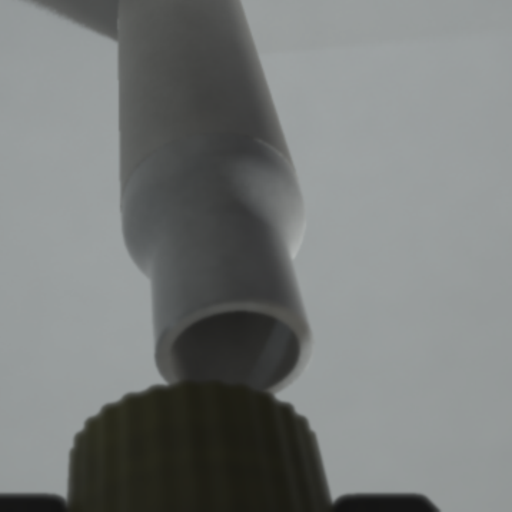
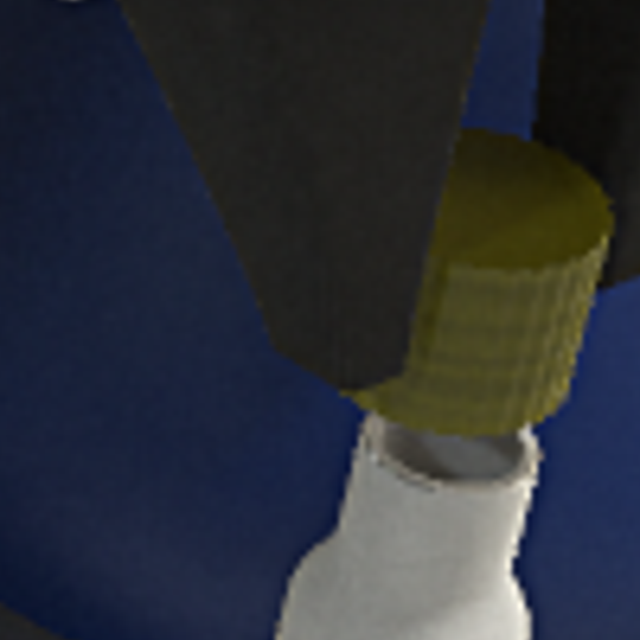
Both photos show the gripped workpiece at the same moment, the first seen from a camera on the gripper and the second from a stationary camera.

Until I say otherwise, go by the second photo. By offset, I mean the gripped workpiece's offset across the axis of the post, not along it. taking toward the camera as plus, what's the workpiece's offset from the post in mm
+4.2 mm

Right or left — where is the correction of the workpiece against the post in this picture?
Right

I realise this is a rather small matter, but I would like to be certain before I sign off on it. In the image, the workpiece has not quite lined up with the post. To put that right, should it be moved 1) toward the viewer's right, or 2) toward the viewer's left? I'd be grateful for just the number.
1

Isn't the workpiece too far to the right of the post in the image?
No
